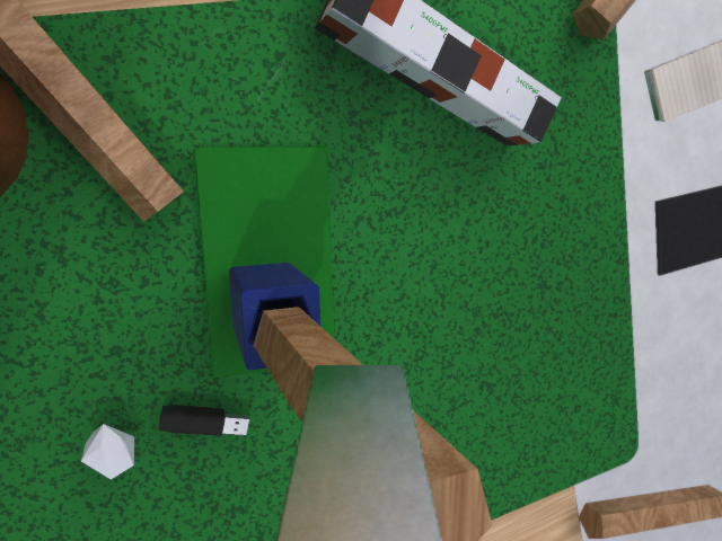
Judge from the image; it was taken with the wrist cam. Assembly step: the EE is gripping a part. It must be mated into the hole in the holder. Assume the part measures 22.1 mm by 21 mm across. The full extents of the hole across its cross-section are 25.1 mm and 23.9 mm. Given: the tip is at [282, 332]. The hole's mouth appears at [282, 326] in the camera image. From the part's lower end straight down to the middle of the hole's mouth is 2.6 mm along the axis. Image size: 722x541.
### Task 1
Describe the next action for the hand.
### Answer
Swing the part's back end 5 degrees left and 2 degrees up in the image, pivoting on its tip. Move the part 1.5 mm up in the image. Then push it straight in.
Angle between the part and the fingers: 23 degrees
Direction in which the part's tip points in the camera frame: [-0.39, -0.19, 0.90]
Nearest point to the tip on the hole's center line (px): [284, 328]
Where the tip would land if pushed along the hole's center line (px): [280, 330]
